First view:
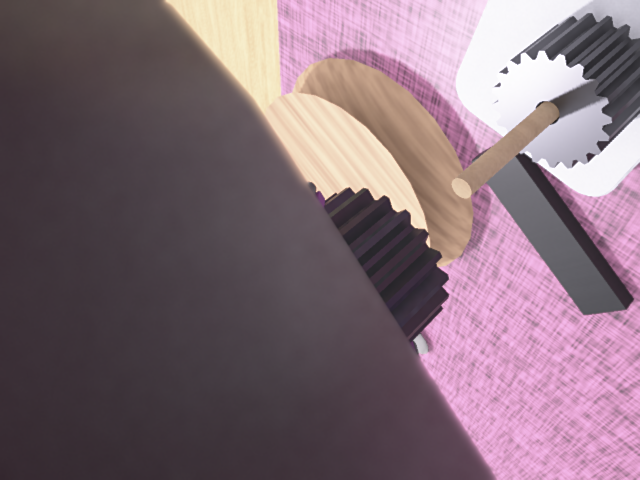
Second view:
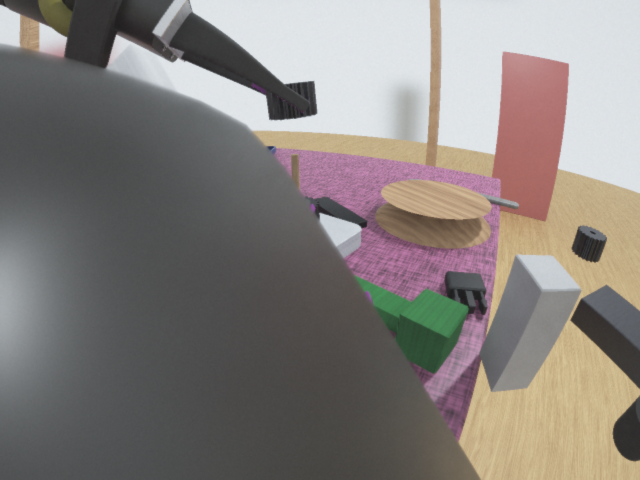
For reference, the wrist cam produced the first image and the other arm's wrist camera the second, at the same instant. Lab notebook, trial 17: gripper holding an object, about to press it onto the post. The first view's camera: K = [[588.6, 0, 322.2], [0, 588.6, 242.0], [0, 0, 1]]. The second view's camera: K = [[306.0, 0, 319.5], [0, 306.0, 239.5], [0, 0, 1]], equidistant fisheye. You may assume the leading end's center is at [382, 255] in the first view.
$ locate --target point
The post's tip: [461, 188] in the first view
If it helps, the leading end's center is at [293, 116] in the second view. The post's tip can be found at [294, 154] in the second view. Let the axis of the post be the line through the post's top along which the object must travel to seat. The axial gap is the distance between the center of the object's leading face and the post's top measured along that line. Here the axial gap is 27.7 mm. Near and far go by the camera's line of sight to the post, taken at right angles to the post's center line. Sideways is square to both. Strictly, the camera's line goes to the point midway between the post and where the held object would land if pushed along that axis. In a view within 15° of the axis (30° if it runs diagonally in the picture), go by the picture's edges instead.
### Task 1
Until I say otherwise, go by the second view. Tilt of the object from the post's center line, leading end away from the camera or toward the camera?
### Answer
Away
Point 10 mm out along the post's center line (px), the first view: [435, 211]
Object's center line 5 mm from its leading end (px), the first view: [367, 268]
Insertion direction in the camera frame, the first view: [0.70, -0.57, 0.43]
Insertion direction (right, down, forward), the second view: [0.02, 0.89, 0.46]
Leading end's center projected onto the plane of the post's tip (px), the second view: [295, 154]
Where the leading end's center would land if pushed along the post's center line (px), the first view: [460, 187]
